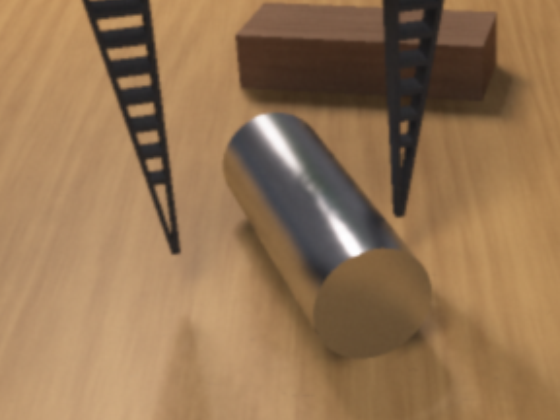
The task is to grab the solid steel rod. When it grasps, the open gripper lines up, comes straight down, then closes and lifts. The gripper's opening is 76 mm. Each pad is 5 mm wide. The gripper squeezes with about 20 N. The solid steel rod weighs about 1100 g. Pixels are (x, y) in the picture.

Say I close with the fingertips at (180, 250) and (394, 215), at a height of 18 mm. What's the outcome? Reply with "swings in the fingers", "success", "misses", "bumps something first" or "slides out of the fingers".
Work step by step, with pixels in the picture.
Way in: clear.
The fingers overlap it by 21 mm from their tips.
Width at the pads: 39 mm
Once gripped, the pads press on it head-on.
Weight: about 1100 g
Center of mass: (318, 225), 1 mm horizontally from the middle of where it's gripped
The pads can hold that.
Answer: success
